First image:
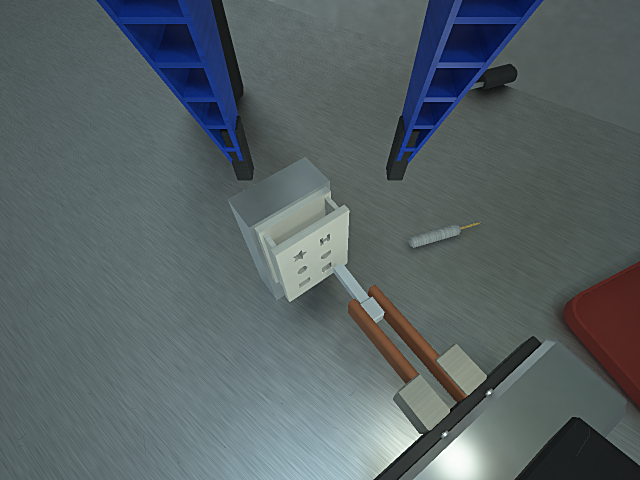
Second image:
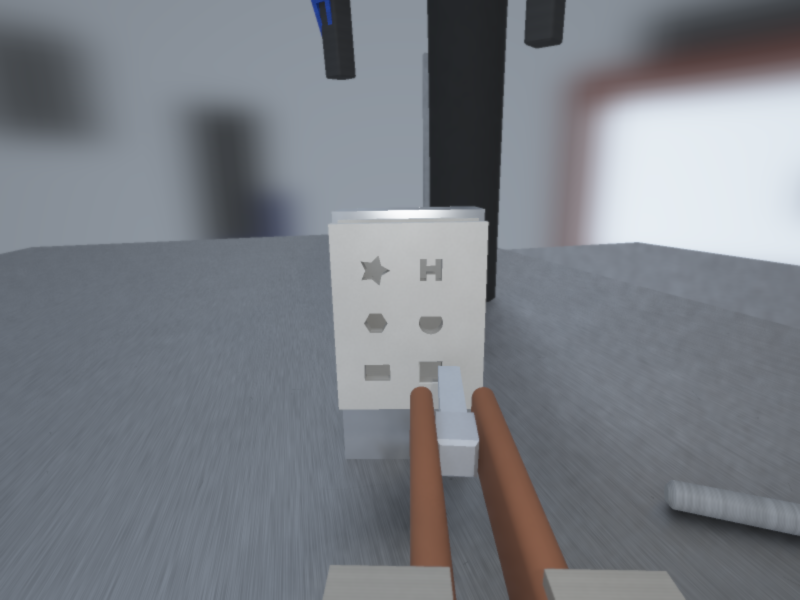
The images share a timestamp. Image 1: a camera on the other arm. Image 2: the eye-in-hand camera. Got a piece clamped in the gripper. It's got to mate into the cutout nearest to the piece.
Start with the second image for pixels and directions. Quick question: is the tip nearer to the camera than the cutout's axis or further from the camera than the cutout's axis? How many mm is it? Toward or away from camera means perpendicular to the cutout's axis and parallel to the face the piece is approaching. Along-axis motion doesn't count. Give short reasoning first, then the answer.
The second image: tip at [448, 375], cutout at [430, 372]
The first image: tip at [337, 267], cutout at [326, 267]
Let g be the gap along the axis, d the offset away from the second image's camera, and s the offset to the right in the second image
s ≈ 5.9 mm
In the second image it looks 1.7 mm out along the axis: 0.42 g + 0.9 d - 0.04 s = 1.7
In the first image it looks 4.9 mm out along the axis: 0.92 g + 0.39 d + 0.05 s = 4.9
Solving: g = 5.1 mm, d = -0.2 mm
So: Nearer, 0.2 mm
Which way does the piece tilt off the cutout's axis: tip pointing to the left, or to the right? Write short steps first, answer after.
Tip at [448, 375]
30 mm back along its center line: [453, 424]
If it were straight, that would be at [458, 423]
The difference has a component of 5.4 px to the left
At about 3.68 px/mm, that's 5.4 / 3.68 = 1.5 mm
Its back end leans asin(1.5 / 30) = 3° that way, so its tip points to the right
So: Right
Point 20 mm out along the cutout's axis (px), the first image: [344, 288]
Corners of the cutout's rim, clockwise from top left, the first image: [322, 268], [331, 262], [331, 267], [322, 273]
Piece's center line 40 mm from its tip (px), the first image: [372, 312]
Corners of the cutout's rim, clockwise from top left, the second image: [419, 362], [442, 362], [441, 382], [419, 382]
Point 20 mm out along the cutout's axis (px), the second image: [434, 400]
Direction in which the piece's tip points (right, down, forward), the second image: [0.07, -0.24, 0.97]
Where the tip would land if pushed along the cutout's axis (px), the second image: [447, 369]
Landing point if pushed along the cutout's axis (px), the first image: [333, 262]
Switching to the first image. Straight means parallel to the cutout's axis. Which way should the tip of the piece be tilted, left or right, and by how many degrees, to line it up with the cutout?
Left, 3 degrees
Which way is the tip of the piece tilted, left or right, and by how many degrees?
Right, 3 degrees
